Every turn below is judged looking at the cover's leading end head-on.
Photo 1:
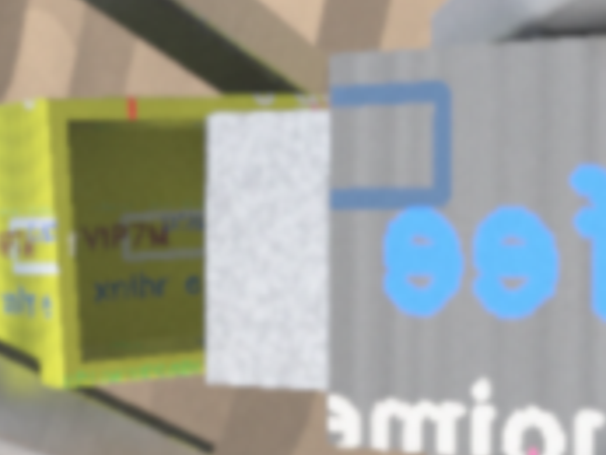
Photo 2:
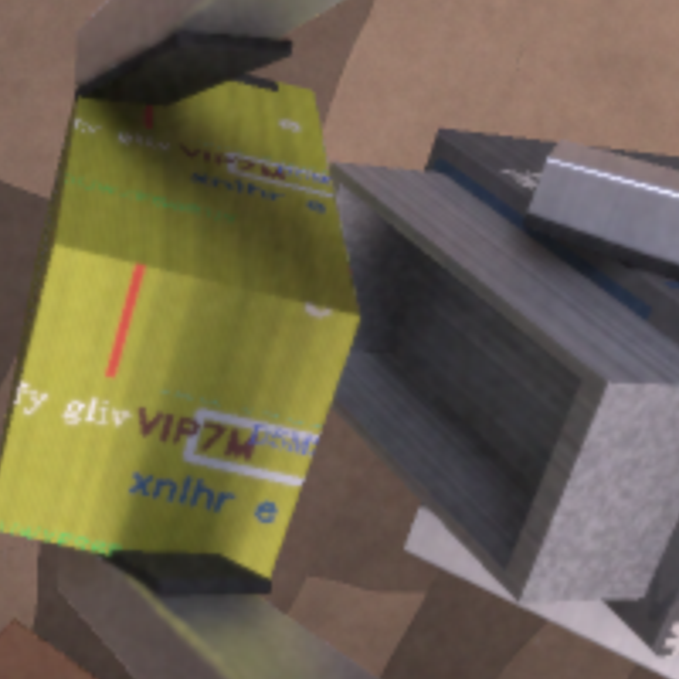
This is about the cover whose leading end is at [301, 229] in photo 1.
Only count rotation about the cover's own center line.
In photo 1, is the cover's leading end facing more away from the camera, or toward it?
Toward
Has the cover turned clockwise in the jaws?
No
